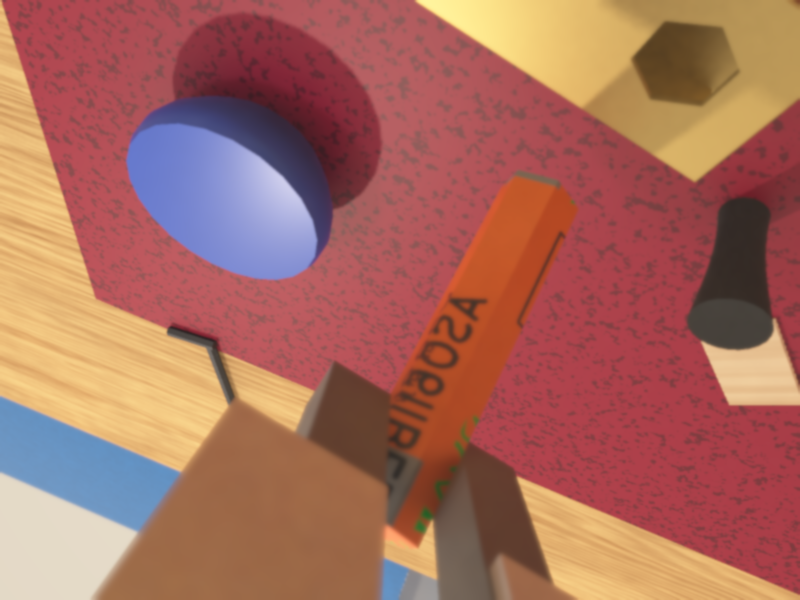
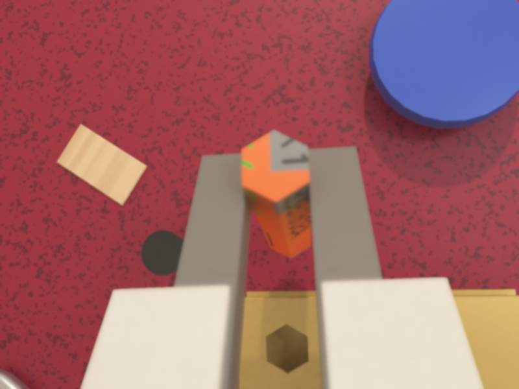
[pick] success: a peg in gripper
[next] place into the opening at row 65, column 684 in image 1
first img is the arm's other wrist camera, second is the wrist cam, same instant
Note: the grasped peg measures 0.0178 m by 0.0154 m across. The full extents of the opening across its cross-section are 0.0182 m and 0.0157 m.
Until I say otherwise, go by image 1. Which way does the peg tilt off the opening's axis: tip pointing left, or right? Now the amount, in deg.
right, 6 degrees

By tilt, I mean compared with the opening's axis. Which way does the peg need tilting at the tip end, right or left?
Left

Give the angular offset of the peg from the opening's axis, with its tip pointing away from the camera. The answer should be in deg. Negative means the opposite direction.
-10

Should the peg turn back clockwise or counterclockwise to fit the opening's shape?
clockwise

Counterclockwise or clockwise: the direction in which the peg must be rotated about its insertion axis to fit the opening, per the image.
clockwise

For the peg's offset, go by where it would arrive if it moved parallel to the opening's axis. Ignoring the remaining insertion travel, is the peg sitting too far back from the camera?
Yes.

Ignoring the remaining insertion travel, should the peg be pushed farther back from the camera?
No.

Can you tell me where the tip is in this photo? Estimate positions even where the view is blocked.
(539, 198)

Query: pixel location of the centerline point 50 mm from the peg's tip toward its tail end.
(439, 396)

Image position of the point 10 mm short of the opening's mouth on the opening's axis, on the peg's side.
(676, 100)

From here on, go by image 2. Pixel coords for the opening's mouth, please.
(287, 348)

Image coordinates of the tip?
(290, 235)

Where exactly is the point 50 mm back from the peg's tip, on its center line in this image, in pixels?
(282, 198)

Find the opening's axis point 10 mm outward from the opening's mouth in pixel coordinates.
(284, 354)

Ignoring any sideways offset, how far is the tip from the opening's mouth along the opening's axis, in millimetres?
1.9 mm

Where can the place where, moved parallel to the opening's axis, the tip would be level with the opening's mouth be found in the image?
(290, 235)

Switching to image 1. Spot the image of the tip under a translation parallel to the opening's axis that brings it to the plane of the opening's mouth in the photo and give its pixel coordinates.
(541, 192)

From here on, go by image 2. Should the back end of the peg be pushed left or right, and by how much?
Left, 2°

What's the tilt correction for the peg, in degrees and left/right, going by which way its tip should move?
2° right

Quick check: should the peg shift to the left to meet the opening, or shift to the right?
It should shift to the left.

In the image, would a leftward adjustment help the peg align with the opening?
Yes
